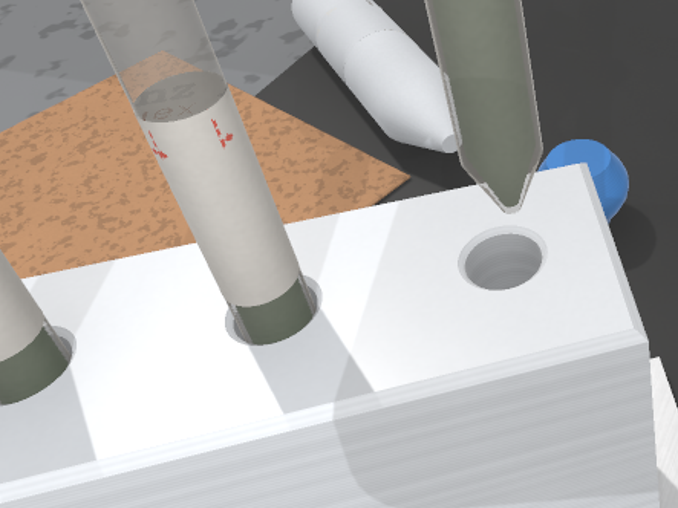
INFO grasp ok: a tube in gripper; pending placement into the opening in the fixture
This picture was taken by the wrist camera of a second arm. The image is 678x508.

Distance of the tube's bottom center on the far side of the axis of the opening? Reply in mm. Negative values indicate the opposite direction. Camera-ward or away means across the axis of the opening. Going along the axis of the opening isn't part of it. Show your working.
Bottom at [511, 207], opening at [502, 256]
Gap along the axis ≈ 14.3 mm
Pushed straight in, it lands at [528, 299]
Its miss has a component of 47.5 px closer to the camera
Scale that way ≈ 6.21 px/mm
Offset = 47.5 / 6.21 = 7.6 mm
Final answer: -7.6
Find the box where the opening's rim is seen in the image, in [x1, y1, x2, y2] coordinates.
[463, 229, 541, 285]
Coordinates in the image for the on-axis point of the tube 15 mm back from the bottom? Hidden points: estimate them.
[490, 90]
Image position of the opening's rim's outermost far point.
[498, 230]
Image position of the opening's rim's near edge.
[507, 284]
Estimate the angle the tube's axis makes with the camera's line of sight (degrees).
48
